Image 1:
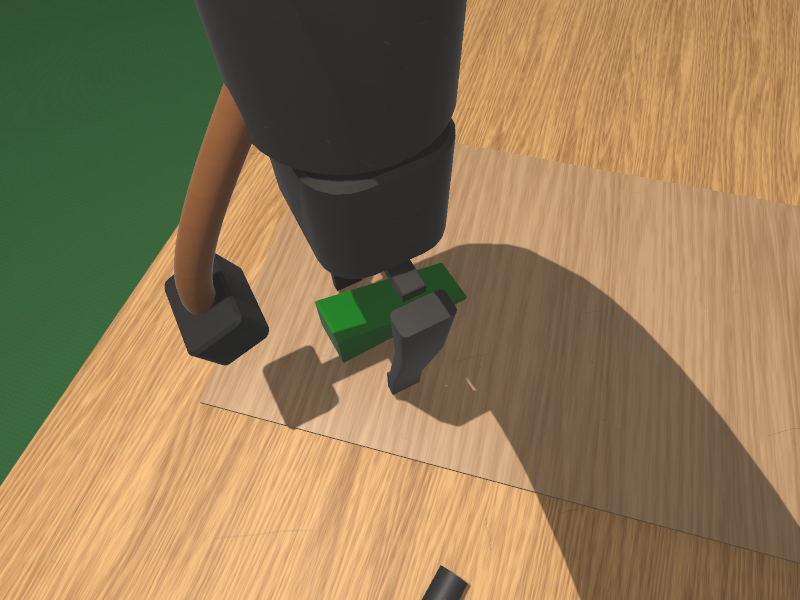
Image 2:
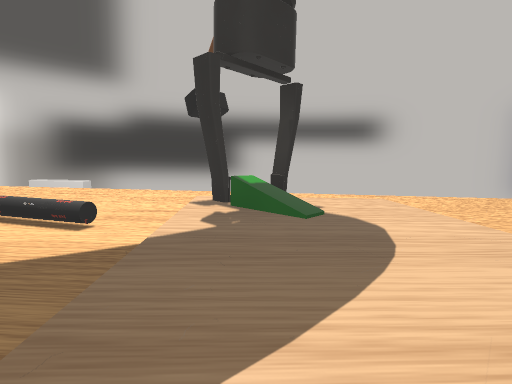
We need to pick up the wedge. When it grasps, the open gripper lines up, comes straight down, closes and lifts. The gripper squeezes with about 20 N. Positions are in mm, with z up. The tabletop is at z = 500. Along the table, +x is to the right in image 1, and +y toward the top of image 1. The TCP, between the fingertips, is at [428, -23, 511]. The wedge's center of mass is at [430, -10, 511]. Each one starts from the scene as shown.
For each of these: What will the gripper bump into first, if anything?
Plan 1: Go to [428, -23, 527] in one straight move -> Nothing
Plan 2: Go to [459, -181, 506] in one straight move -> The wedge
